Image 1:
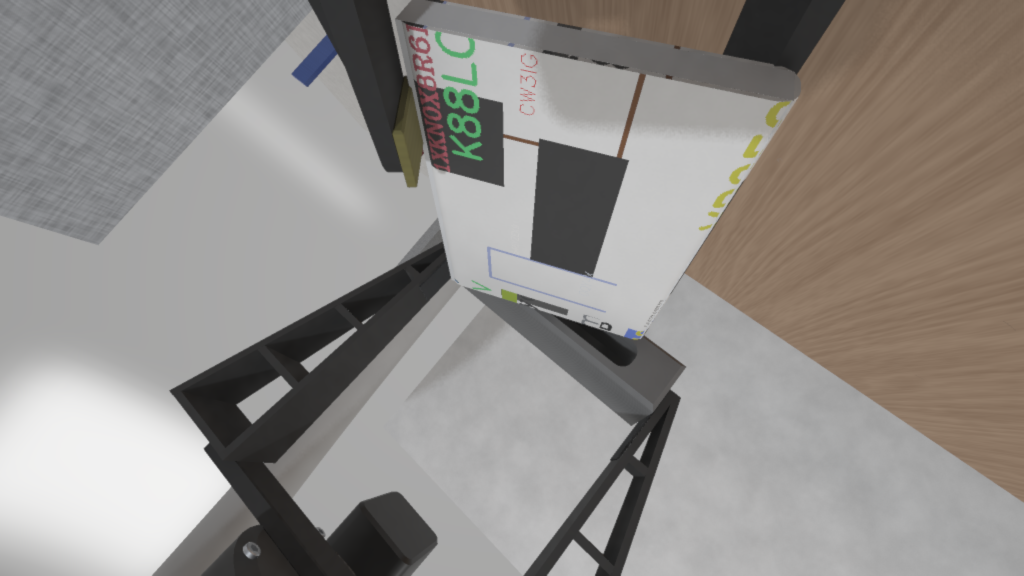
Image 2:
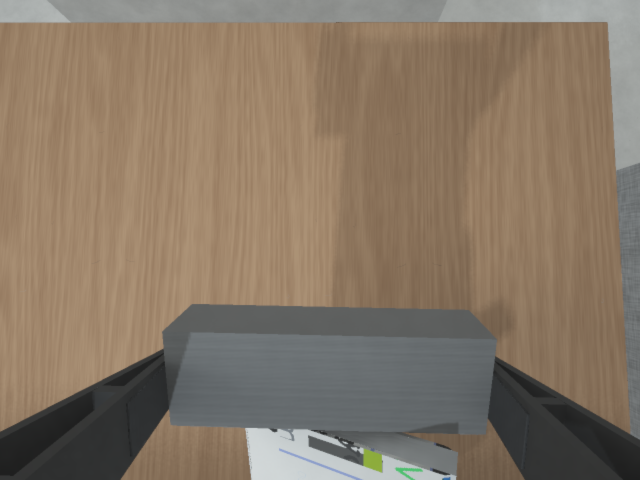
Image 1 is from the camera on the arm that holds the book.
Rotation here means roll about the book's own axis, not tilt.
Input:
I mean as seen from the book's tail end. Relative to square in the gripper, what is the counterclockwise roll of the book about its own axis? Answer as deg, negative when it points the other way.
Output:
-19.8
